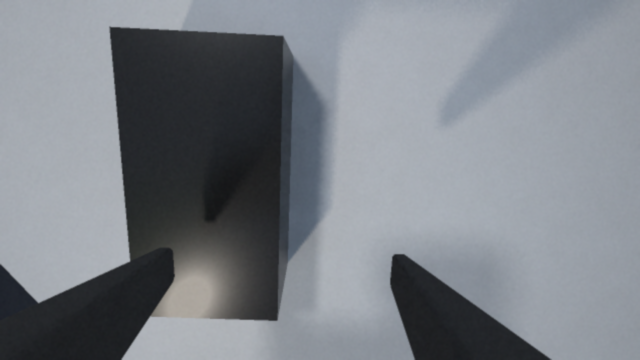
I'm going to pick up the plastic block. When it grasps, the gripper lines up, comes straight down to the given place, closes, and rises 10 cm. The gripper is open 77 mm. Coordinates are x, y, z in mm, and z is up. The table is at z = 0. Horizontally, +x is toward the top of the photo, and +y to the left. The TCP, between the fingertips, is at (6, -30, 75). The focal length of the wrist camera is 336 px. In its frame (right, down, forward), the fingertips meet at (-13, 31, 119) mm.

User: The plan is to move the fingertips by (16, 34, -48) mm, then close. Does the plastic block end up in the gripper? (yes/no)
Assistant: yes
